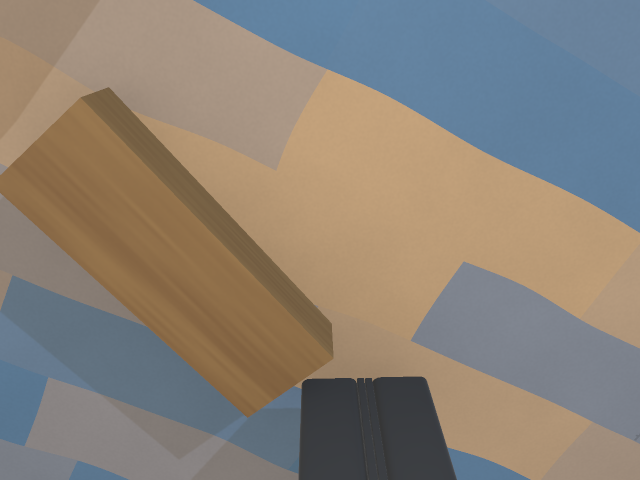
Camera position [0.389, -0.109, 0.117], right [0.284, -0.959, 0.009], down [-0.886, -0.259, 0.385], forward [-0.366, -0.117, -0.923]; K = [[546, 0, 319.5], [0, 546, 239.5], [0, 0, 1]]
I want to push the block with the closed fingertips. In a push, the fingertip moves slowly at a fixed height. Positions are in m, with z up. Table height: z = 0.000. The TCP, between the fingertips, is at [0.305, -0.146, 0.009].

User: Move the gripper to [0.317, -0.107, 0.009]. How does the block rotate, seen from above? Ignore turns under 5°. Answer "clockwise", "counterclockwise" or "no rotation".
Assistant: clockwise
